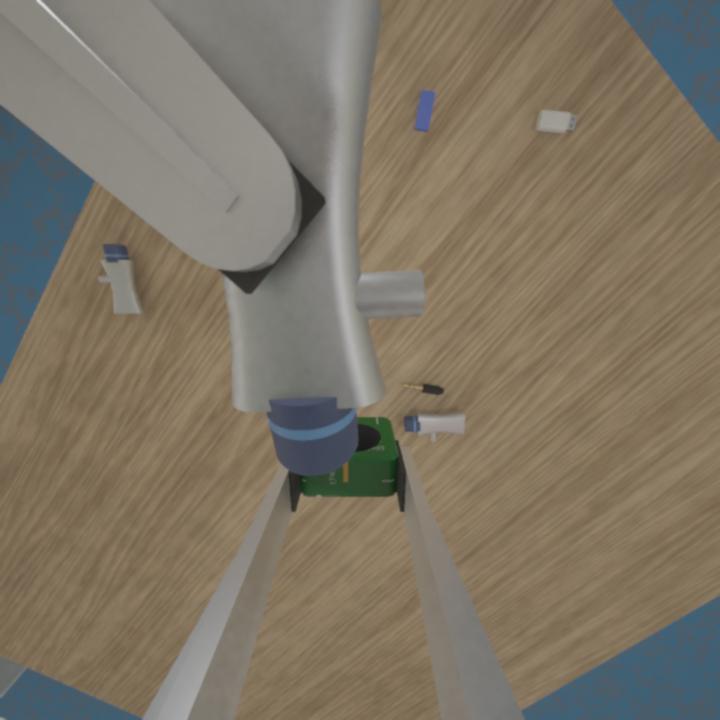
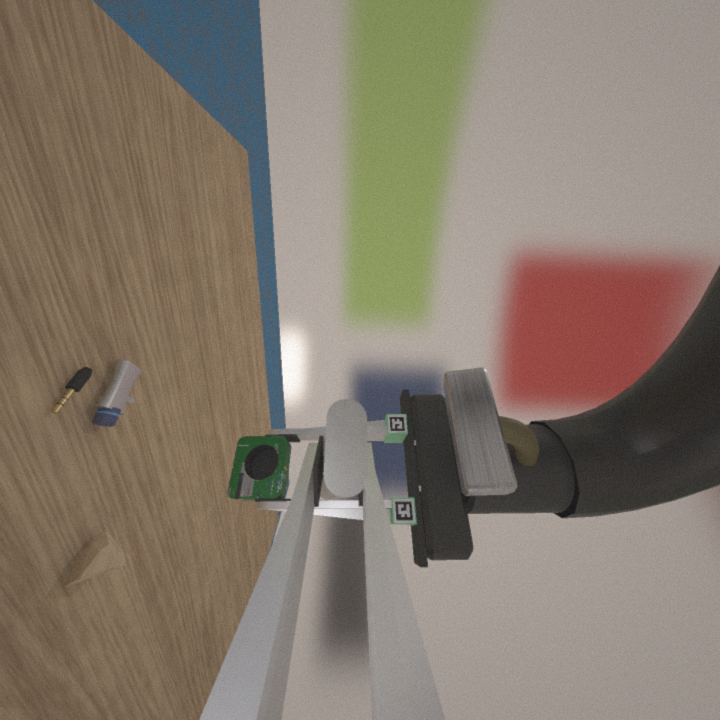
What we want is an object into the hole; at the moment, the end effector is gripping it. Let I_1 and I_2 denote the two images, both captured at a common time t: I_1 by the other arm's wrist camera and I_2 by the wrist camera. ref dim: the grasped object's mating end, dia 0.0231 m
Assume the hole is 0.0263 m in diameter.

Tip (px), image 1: (318, 444)
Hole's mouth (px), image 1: (354, 436)
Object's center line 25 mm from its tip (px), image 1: (306, 366)
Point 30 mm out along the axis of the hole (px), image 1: (354, 380)
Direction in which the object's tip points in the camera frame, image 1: [0.05, 0.90, 0.42]
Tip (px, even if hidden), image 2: (327, 467)
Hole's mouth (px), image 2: (261, 461)
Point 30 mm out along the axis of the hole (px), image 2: (249, 453)
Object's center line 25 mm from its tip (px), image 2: (331, 462)
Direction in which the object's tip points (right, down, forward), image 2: [-0.19, 0.45, 0.87]
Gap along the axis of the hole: 29.9 mm
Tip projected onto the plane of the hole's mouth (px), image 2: (330, 474)
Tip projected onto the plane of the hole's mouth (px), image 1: (322, 528)
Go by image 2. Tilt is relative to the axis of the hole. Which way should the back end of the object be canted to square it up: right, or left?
It should be canted left.
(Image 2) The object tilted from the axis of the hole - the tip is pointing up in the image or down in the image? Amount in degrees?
2.8° up
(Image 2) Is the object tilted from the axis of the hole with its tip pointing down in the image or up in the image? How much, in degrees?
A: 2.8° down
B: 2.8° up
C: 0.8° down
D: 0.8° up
B
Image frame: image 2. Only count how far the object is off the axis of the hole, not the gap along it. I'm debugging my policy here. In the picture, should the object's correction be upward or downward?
Upward
